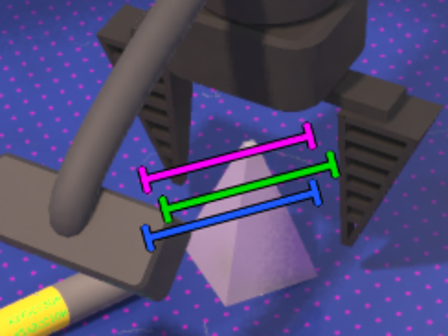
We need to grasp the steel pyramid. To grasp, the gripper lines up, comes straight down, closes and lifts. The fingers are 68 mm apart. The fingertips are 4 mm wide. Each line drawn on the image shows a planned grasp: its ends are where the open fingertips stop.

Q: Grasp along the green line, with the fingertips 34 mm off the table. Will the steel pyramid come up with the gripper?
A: Yes
